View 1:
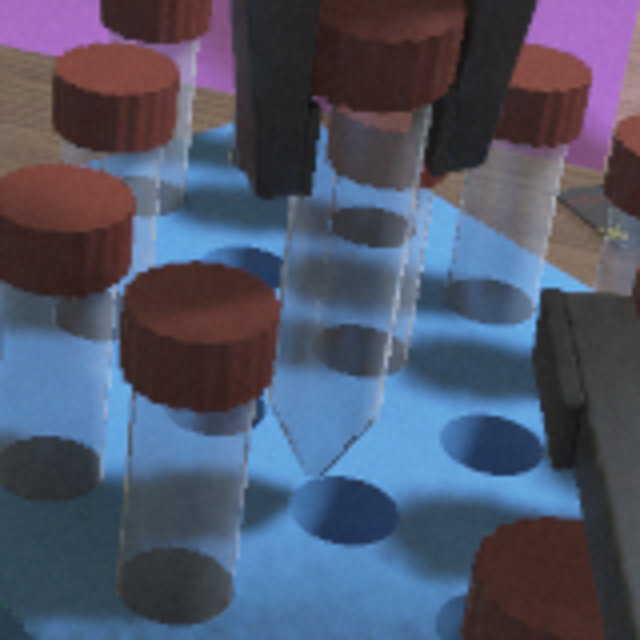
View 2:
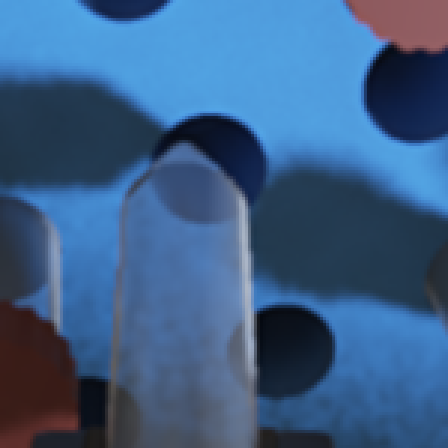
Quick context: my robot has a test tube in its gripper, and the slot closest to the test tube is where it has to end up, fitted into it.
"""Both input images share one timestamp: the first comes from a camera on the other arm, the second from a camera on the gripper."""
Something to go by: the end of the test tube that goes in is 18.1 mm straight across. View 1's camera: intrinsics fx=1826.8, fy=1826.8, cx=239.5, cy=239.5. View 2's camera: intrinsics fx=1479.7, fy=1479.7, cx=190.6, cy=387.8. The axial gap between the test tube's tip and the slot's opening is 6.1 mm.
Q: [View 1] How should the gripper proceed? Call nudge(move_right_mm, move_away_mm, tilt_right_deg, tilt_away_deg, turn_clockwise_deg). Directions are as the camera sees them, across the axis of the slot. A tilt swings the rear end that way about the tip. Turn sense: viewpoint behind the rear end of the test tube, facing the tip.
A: nudge(5.9, -2.4, 0, 12, 0)
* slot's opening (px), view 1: (344, 510)
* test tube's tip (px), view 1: (314, 467)
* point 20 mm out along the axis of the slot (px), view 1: (358, 411)
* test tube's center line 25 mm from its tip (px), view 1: (329, 360)
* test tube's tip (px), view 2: (184, 156)
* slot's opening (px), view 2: (208, 170)
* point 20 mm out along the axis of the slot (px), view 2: (221, 220)
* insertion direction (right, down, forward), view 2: [-0.08, -0.49, 0.87]
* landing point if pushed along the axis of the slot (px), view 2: (181, 142)
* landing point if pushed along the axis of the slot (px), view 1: (310, 496)
